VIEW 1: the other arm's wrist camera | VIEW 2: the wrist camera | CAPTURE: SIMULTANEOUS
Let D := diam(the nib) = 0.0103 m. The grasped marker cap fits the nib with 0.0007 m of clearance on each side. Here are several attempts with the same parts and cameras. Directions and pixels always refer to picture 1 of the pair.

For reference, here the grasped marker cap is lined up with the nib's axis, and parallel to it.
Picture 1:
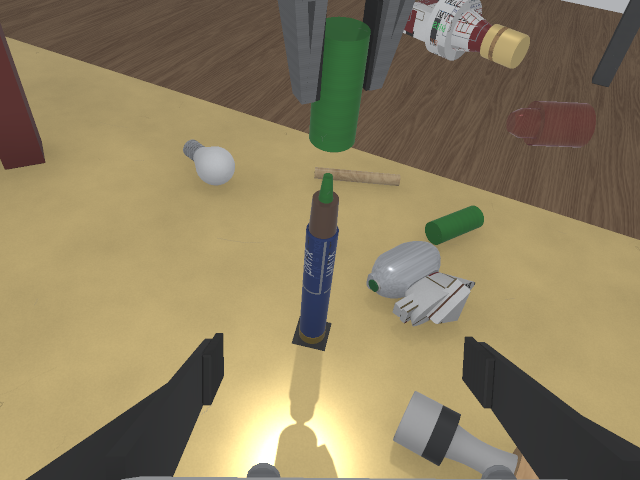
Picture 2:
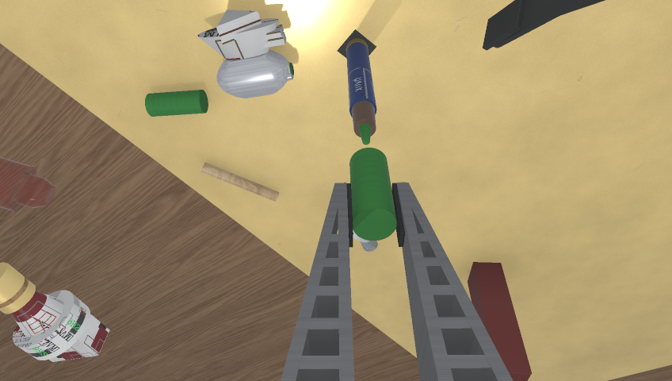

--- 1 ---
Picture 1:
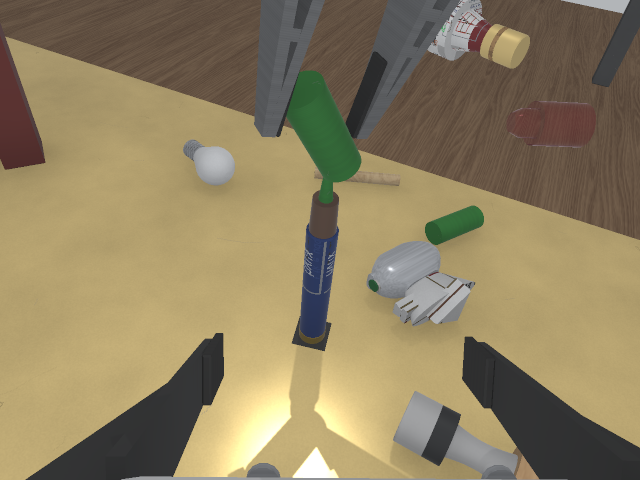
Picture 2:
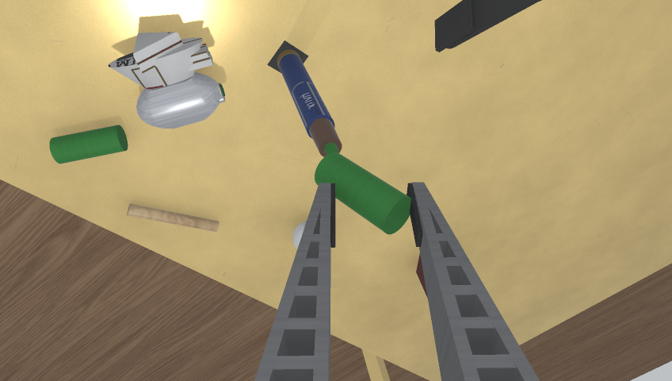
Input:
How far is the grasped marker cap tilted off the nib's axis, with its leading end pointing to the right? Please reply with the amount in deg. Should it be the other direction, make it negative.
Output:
23.8

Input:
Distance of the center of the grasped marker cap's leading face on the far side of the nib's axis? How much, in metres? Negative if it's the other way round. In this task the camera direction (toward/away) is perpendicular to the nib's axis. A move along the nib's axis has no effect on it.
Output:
0.0022

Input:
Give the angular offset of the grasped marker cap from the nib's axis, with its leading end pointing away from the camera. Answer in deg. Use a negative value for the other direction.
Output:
14.3
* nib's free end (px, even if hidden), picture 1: (328, 175)
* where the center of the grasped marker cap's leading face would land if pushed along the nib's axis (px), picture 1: (340, 172)
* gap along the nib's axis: 0.0033 m

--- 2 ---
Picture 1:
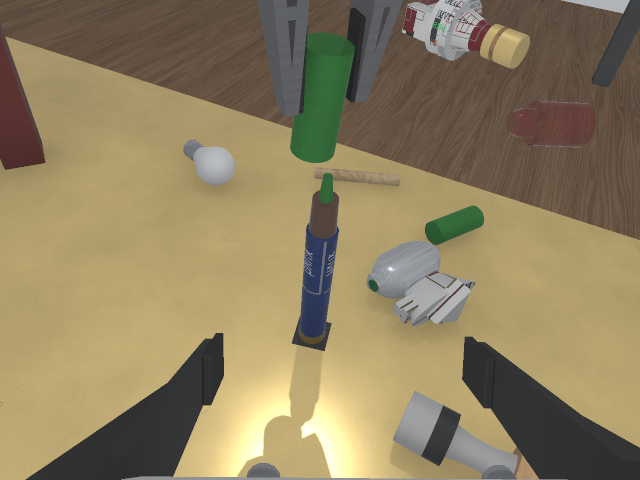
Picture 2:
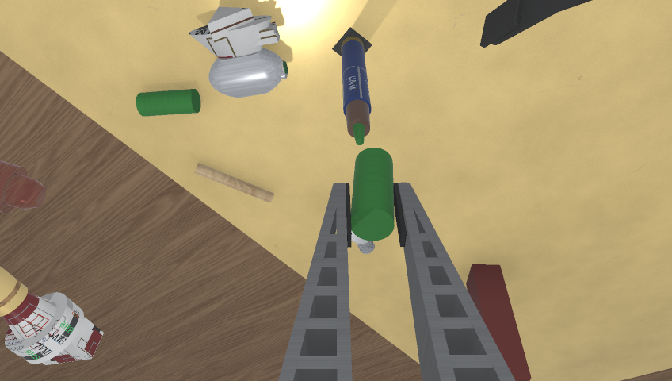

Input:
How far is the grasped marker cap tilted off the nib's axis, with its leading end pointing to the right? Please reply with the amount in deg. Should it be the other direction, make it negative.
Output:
-4.1

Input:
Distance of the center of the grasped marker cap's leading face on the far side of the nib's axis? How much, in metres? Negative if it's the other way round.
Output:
0.0003

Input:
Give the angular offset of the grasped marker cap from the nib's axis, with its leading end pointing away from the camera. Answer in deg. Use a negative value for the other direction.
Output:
-2.5
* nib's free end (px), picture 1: (328, 175)
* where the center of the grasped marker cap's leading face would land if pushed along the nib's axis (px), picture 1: (310, 173)
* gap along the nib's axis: 0.0096 m

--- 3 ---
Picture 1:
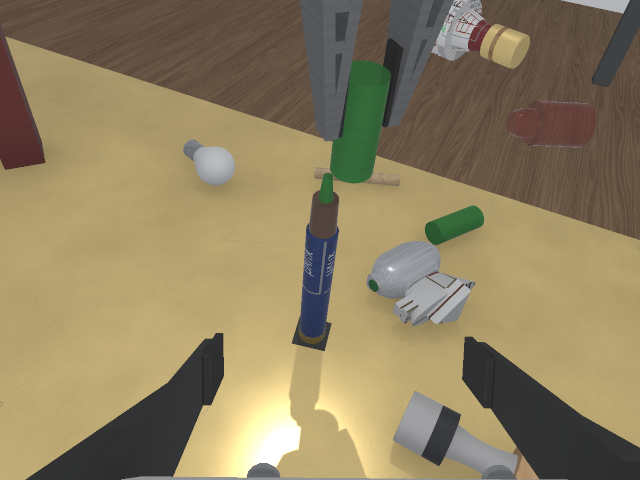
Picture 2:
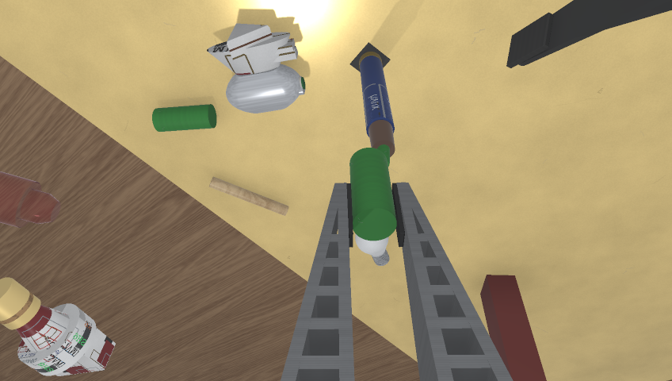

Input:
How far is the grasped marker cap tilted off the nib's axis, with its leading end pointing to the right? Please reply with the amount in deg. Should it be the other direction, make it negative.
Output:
0.0

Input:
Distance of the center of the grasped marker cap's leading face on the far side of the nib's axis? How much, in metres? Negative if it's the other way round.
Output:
0.0013

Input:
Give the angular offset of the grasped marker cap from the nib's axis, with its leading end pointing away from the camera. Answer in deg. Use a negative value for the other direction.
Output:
0.0
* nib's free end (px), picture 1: (328, 175)
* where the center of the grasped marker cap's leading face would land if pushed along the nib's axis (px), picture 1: (350, 176)
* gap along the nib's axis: 0.0027 m

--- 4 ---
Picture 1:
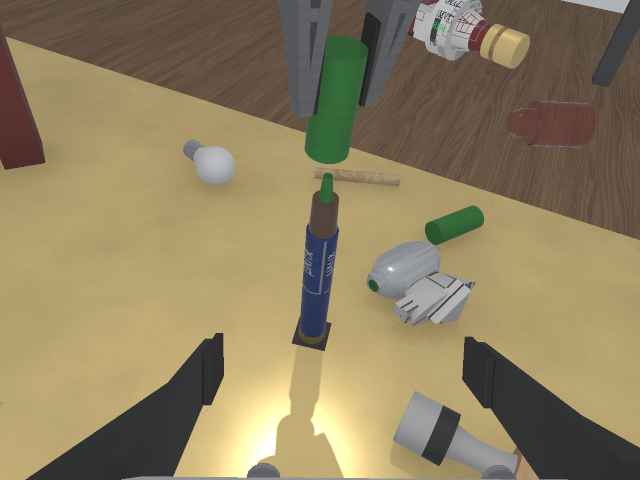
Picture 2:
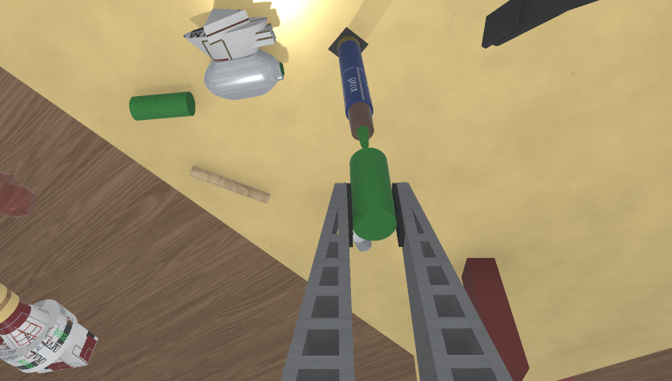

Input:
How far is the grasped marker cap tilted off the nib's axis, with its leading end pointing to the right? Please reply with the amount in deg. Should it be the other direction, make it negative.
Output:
-2.6

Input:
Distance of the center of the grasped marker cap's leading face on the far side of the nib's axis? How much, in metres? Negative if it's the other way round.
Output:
0.0014

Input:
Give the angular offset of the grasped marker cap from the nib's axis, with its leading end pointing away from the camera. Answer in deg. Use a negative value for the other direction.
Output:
-0.5
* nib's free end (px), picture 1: (328, 175)
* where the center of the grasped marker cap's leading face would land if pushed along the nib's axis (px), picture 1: (324, 172)
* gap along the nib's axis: 0.0090 m

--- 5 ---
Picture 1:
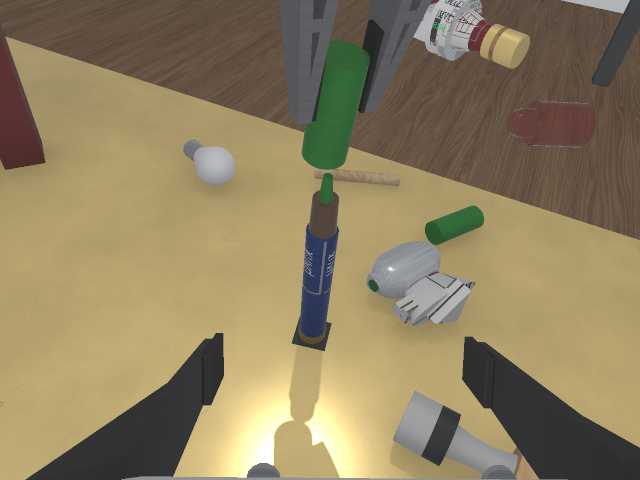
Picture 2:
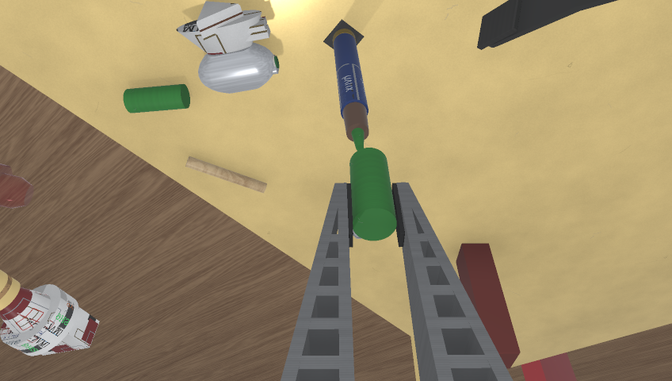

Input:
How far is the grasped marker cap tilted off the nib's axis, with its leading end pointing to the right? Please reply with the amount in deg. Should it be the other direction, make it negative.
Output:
-4.6

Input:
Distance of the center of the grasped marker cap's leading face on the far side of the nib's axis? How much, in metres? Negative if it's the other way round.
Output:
-0.0012

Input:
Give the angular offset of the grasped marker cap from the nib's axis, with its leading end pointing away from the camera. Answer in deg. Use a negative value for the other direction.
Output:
2.3
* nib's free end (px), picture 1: (328, 175)
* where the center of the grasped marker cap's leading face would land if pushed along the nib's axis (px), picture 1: (321, 177)
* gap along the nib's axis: 0.0092 m
